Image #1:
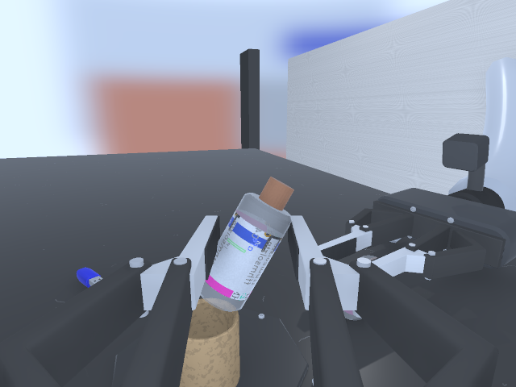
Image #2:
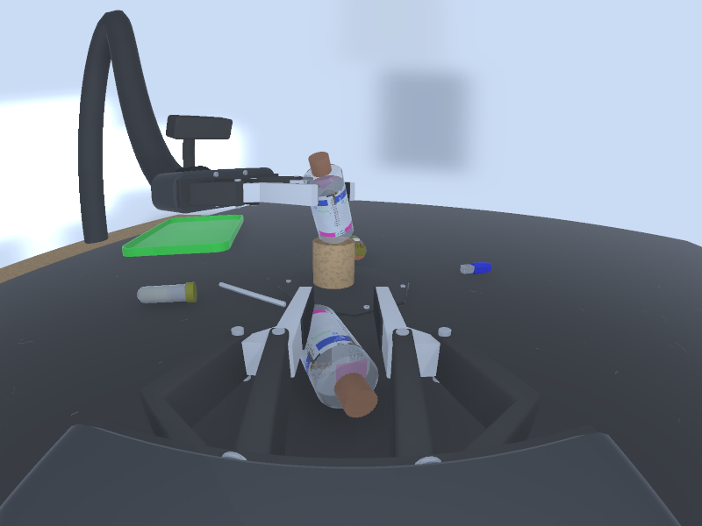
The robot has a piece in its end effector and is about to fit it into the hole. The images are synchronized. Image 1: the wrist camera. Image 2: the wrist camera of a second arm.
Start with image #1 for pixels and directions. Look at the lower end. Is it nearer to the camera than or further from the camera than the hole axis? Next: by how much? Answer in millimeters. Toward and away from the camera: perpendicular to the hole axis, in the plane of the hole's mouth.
further, 5 mm

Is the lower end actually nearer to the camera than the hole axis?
no

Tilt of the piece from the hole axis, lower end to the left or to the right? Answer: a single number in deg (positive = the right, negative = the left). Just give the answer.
-30.0

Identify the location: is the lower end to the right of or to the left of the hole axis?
right

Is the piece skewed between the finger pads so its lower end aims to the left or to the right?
left

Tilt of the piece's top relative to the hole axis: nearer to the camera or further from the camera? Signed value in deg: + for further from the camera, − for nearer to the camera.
1.8

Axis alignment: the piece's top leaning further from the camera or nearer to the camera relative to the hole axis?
further
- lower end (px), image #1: [218, 296]
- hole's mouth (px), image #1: [204, 317]
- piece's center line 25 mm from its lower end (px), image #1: [241, 255]
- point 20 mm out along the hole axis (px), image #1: [202, 281]
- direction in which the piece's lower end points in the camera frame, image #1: [-0.49, 0.87, 0.10]
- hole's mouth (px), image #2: [334, 240]
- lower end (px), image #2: [336, 233]
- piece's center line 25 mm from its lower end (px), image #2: [330, 207]
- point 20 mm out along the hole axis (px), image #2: [334, 215]
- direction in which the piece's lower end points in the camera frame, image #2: [0.15, 0.70, 0.70]
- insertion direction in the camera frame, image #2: [-0.03, 0.96, 0.29]
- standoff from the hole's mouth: 7 mm
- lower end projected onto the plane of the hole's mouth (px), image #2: [336, 242]
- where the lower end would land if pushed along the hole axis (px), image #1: [218, 309]
